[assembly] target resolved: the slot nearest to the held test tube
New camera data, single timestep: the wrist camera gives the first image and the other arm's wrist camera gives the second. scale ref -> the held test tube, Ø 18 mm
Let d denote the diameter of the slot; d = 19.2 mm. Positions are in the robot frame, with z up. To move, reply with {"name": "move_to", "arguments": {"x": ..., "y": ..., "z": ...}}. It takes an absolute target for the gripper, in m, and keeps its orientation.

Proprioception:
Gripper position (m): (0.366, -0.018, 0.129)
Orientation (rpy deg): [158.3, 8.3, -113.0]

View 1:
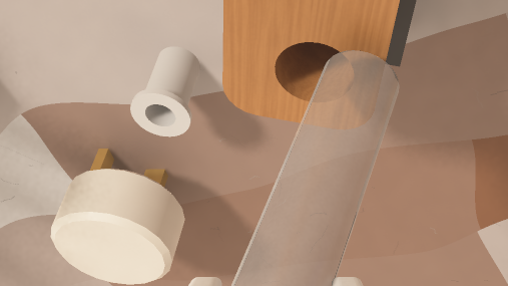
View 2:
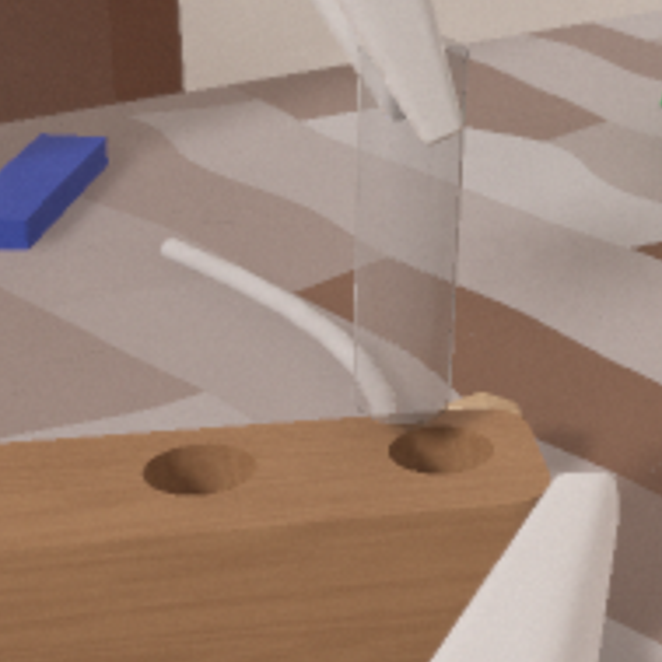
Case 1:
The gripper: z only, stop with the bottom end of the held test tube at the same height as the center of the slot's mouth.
{"name": "move_to", "arguments": {"x": 0.366, "y": -0.018, "z": 0.124}}
